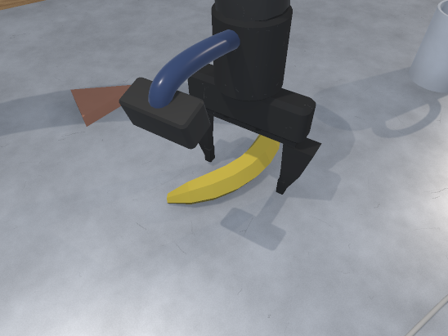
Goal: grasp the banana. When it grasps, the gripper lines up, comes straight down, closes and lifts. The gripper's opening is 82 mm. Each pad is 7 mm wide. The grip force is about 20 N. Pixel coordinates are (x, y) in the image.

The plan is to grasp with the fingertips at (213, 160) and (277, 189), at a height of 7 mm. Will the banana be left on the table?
No
